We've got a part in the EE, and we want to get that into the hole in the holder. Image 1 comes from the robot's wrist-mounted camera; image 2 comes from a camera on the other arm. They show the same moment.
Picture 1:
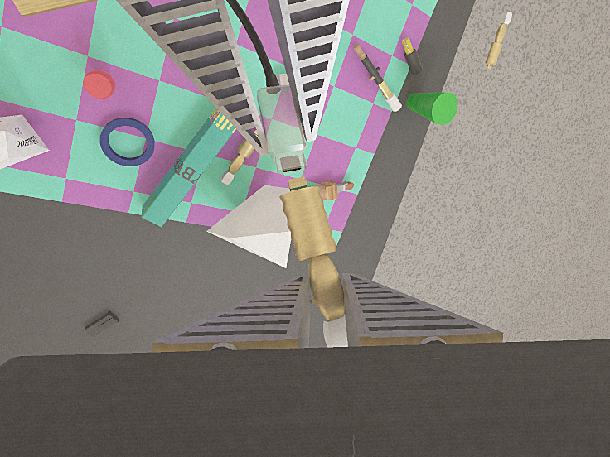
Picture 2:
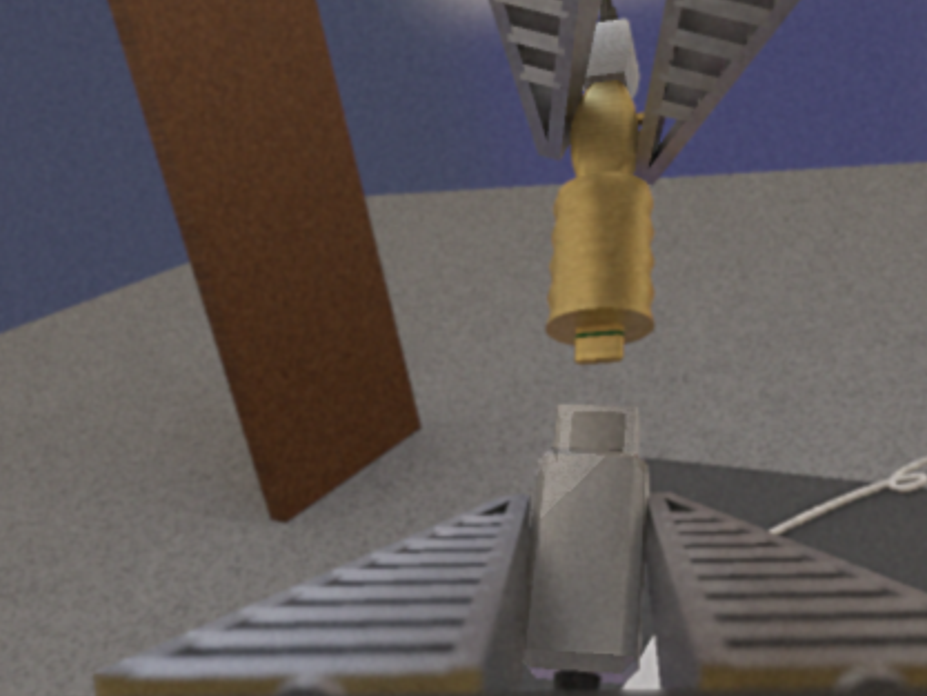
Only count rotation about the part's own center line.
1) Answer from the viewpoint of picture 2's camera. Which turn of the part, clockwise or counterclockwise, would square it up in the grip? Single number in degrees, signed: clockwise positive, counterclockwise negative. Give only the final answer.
15
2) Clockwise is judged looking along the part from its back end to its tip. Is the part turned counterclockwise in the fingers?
No
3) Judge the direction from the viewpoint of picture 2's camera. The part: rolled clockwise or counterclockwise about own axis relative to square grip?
Counterclockwise
